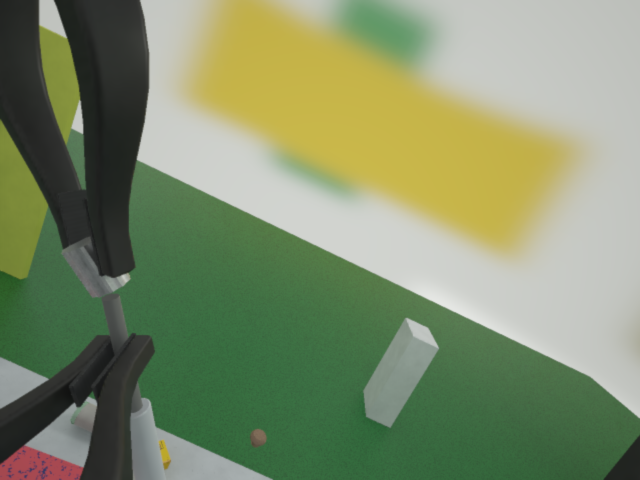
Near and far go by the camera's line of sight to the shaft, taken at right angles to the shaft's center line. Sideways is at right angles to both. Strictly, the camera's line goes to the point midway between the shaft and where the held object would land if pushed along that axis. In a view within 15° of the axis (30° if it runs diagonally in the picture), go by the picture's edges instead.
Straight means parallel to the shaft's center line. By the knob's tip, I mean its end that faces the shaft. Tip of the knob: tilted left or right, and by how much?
Right by 17°

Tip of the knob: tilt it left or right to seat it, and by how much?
Left by 17°

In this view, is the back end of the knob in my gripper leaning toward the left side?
Yes

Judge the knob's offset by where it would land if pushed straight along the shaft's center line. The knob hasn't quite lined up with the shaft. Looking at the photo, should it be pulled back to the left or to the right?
It should be pulled back to the left.

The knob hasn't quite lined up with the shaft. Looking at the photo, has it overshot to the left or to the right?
It has overshot to the right.

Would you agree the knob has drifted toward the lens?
No

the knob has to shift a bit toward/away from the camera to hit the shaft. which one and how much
toward, 4.9 mm
